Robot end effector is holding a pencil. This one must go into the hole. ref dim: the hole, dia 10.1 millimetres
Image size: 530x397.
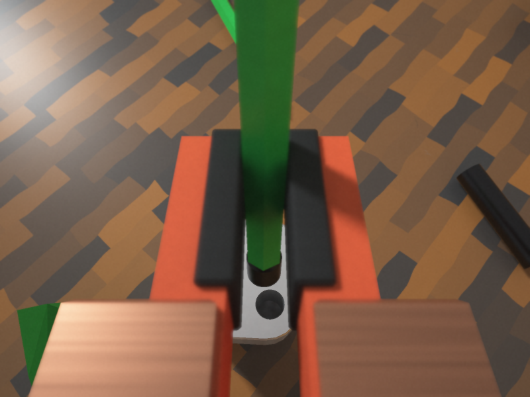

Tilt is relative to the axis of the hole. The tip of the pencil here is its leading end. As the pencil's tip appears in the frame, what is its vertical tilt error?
Tip tilted down

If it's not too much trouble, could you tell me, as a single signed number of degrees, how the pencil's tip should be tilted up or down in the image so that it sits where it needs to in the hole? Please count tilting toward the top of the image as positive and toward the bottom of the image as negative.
+15°

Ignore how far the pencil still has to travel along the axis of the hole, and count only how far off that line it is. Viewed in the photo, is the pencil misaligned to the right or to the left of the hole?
Left

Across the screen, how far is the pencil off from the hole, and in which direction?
2.0 mm to the left

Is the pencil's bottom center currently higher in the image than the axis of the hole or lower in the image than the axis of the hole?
Higher
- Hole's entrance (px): [270, 304]
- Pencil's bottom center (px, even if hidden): [264, 273]
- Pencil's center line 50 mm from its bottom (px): [265, 132]
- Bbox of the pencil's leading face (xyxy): [251, 262, 276, 285]
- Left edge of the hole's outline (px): [255, 304]
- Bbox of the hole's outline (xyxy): [255, 289, 284, 319]
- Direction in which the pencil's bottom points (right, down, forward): [-0.01, 0.63, 0.78]

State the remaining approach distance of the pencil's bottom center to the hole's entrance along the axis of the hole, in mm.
Can't tell exactly when looking along the axis: roughly 23 to 37 mm. A look from the side would help.
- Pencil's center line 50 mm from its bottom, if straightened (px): [263, 200]
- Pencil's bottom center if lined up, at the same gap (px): [271, 285]
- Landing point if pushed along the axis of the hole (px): [264, 295]
